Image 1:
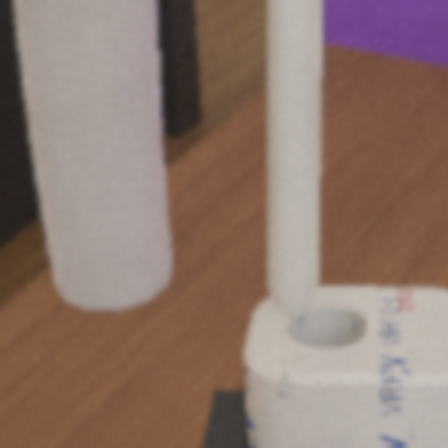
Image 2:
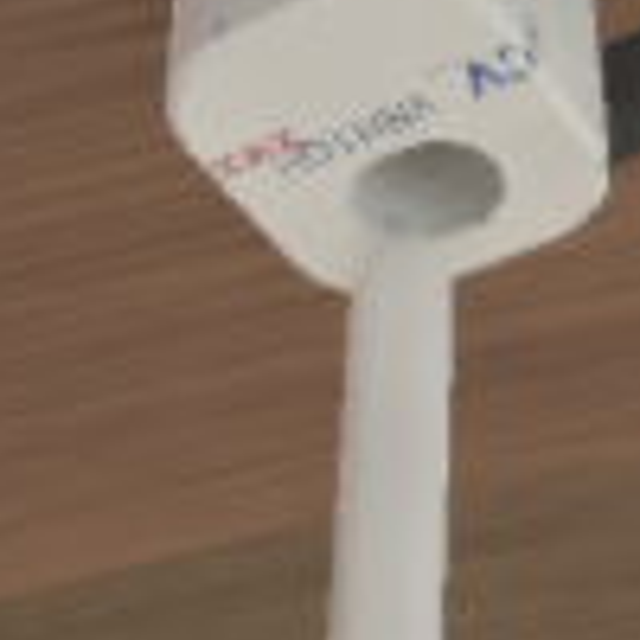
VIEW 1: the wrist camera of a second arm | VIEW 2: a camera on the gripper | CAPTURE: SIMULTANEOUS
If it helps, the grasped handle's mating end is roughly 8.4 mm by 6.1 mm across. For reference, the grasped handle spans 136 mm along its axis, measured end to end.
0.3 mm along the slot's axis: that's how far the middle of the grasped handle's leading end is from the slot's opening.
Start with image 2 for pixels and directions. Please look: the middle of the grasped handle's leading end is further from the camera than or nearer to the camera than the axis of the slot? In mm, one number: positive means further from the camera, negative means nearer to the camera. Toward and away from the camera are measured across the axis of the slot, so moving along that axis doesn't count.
7.1
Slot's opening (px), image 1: (327, 326)
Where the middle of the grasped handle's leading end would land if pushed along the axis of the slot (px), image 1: (293, 310)
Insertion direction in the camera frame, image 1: [0.00, 0.88, 0.48]
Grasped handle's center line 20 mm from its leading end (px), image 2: (394, 439)
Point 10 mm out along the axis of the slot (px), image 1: (327, 260)
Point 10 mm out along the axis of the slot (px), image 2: (428, 282)

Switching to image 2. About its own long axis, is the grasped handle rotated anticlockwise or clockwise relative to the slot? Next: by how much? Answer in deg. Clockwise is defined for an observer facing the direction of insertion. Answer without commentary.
Clockwise, 23°

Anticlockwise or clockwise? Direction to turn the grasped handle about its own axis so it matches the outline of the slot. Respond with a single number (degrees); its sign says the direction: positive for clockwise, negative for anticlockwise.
-23
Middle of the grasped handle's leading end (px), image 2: (403, 253)
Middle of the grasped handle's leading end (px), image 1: (293, 308)
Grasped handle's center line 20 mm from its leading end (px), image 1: (293, 175)

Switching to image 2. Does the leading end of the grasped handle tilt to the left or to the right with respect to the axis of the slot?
Right

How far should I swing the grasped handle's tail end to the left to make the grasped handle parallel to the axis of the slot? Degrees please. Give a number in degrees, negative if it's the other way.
-3
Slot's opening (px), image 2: (426, 193)
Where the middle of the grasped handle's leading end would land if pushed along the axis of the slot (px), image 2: (403, 251)
